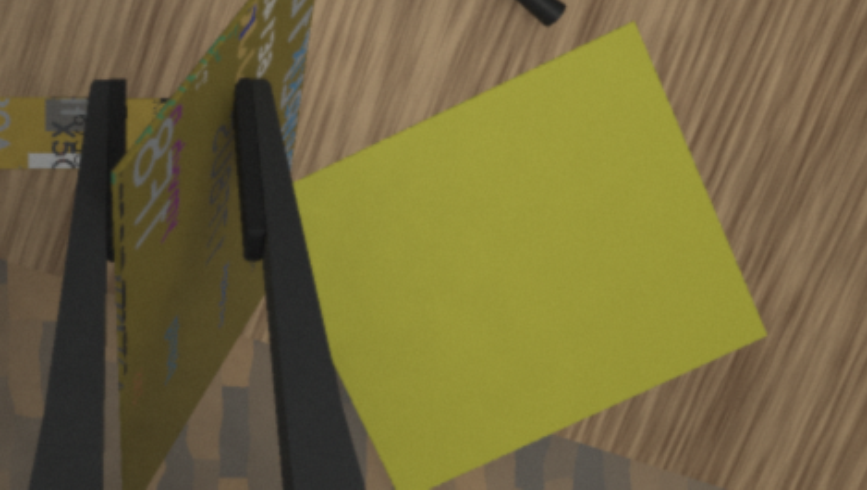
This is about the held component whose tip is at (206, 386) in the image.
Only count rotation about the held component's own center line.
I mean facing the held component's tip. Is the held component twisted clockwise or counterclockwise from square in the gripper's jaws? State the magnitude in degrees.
counterclockwise, 31.1°
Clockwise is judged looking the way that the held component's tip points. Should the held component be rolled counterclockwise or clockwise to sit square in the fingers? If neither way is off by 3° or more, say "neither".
counterclockwise
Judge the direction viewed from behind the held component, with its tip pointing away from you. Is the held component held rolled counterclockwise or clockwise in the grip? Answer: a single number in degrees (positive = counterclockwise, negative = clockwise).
-31.1
